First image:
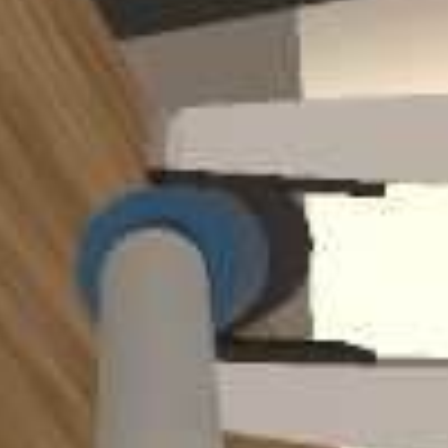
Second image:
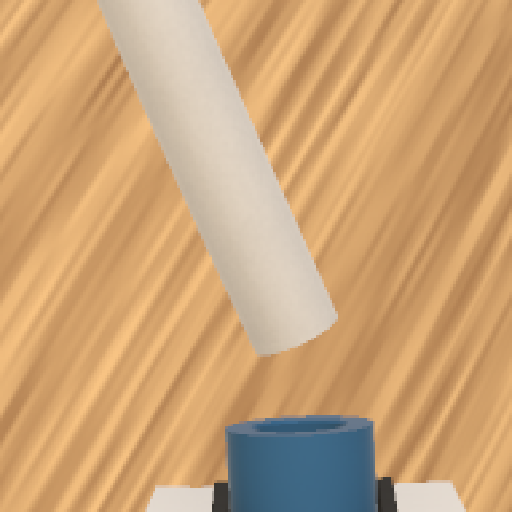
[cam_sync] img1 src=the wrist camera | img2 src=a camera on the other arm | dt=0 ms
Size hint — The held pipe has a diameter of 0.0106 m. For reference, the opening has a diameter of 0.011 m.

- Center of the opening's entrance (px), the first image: (156, 269)
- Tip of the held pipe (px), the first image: (154, 276)
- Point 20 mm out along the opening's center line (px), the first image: (113, 281)
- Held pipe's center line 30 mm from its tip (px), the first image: (159, 427)
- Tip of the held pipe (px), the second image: (296, 333)
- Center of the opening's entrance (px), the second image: (299, 425)
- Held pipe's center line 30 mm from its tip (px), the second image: (190, 97)
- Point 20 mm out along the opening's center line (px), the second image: (292, 258)
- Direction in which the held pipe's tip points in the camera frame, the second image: [0.40, 0.91, 0.12]
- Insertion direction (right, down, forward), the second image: [0.04, 0.99, -0.13]
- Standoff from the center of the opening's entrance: 11.2 mm
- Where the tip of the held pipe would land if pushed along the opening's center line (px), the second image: (300, 427)
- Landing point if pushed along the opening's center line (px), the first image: (175, 270)
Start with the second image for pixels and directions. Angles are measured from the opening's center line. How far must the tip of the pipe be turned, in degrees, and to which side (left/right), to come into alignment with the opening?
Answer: 21 degrees, left
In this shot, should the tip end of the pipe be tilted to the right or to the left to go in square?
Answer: It should be tilted to the left.
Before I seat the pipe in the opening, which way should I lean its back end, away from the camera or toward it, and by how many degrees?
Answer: Away from the camera, by 14 degrees.
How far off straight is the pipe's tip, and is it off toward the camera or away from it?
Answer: 14°, away from the camera
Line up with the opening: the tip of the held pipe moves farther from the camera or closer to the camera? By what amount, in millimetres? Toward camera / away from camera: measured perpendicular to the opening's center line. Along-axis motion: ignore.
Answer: Farther, 2.1 mm
